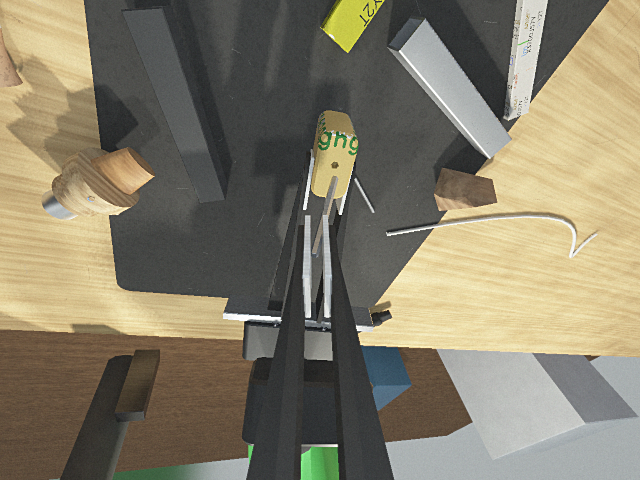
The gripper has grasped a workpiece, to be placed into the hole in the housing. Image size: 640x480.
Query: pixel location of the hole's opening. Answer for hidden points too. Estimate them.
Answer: (334, 165)
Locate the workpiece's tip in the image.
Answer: (334, 178)
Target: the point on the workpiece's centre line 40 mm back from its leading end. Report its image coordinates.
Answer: (316, 247)
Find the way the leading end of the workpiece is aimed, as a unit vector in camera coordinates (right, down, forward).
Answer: [0.21, -0.74, 0.64]
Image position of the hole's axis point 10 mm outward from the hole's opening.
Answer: (336, 175)
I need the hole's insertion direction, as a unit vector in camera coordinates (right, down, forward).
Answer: [-0.01, -0.62, 0.78]
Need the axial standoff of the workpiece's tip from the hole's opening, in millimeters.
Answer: 9 mm
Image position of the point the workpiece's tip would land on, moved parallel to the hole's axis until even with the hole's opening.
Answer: (333, 169)
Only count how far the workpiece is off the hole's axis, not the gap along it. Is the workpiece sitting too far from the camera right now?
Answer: Yes
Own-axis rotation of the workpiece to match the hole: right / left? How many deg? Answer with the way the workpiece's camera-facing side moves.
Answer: Can't tell exactly from this view: somewhere between 13° left and 24° right. A closer look or another angle would help.
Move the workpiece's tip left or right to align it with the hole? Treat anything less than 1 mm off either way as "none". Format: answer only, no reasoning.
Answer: none
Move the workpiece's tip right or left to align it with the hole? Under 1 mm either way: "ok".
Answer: ok
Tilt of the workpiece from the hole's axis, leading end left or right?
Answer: right
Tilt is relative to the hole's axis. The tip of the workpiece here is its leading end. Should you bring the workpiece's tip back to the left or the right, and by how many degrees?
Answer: The left, 14°
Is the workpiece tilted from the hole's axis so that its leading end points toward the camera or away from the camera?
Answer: toward
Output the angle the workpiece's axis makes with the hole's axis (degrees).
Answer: 17°
